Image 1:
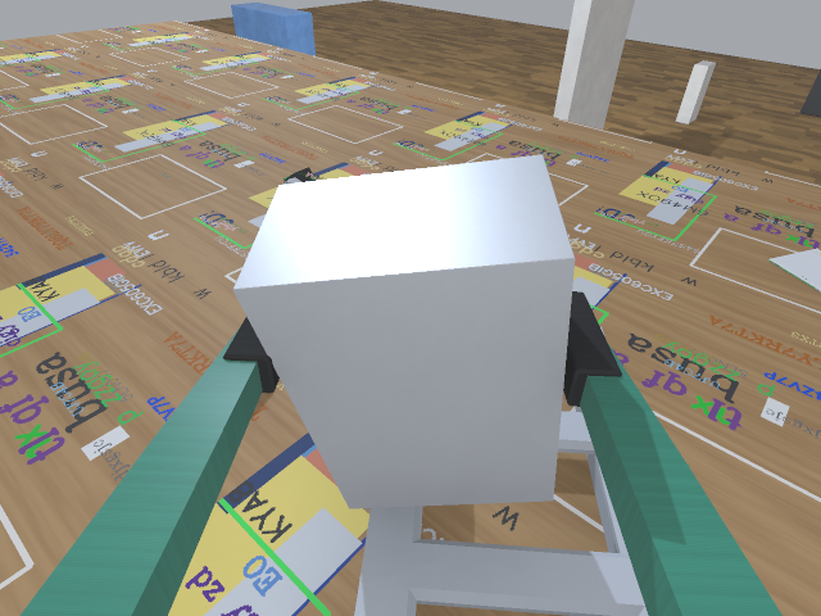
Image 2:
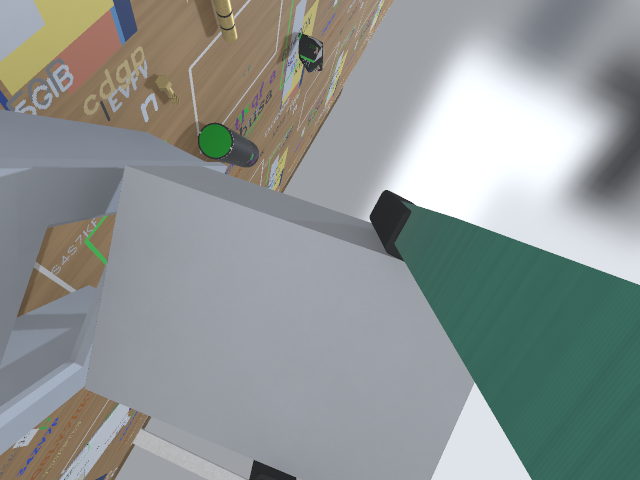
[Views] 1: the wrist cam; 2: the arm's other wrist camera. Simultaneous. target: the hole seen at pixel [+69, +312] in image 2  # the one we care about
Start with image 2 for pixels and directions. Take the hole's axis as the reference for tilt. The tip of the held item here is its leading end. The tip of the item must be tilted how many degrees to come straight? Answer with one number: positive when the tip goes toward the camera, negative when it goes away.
+10°
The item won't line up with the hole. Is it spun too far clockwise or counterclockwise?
It's spun 2° too far counterclockwise.
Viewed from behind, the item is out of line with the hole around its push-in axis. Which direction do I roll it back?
Clockwise
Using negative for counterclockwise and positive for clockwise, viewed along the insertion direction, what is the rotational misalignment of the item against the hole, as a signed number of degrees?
-2°
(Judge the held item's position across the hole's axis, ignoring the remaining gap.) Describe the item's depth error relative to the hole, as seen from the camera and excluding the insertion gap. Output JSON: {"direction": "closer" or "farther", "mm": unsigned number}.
{"direction": "closer", "mm": 9}
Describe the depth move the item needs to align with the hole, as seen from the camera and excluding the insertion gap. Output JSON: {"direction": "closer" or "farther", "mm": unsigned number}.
{"direction": "farther", "mm": 9}
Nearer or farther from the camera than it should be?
nearer
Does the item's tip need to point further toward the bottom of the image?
No
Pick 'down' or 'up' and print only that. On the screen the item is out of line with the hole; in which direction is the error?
up
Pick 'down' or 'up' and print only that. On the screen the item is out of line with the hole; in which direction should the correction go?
down
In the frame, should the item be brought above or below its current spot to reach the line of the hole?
Below
